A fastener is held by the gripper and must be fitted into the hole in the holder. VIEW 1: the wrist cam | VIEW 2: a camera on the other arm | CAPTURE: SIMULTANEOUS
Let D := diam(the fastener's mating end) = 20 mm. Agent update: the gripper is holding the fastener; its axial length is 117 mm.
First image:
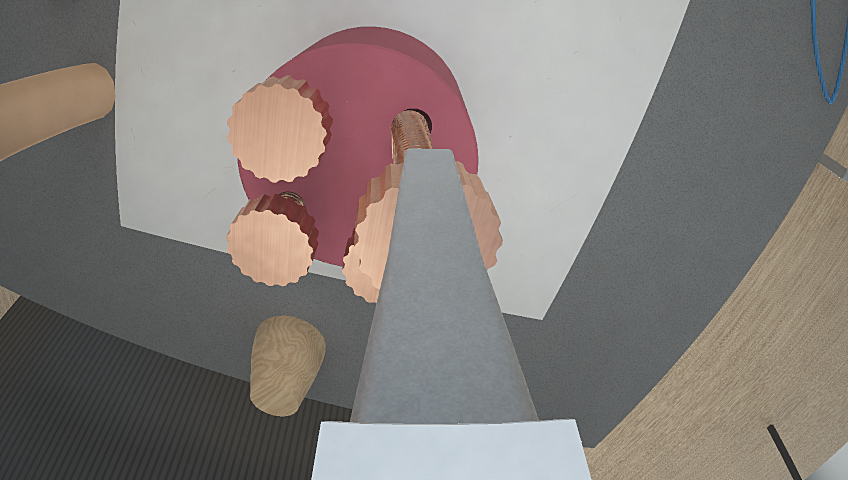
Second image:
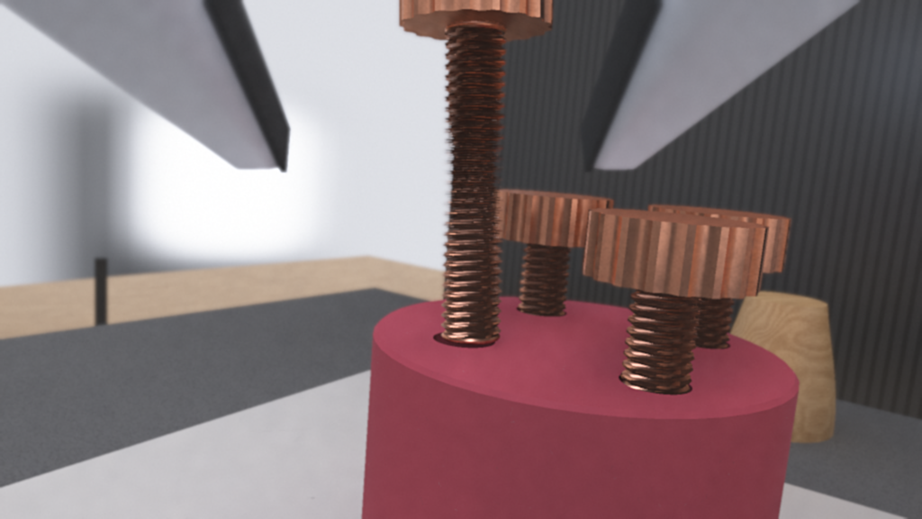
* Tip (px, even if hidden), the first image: (408, 126)
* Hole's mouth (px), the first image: (413, 126)
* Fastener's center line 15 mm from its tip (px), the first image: (410, 136)
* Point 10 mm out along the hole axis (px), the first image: (413, 132)
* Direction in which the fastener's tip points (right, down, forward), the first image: [-0.08, -0.54, 0.84]
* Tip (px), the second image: (470, 338)
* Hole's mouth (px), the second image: (464, 339)
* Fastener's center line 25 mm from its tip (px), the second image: (472, 262)
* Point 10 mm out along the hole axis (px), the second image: (466, 309)
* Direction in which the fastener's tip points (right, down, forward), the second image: [-0.01, 0.99, 0.12]
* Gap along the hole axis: 0.08 cm
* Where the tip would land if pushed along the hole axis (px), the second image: (470, 340)
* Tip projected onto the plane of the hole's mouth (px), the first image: (408, 126)
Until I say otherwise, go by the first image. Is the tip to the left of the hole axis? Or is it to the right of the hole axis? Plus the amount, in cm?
0.23 cm left
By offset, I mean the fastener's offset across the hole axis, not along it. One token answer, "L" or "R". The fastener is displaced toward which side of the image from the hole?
L
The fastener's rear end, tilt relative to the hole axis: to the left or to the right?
Right
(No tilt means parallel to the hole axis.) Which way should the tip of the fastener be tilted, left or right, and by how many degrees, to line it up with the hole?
Right, 4 degrees
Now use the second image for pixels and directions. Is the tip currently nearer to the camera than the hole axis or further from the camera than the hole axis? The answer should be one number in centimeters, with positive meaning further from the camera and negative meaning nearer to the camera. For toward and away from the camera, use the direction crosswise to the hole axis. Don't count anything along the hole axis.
-0.08
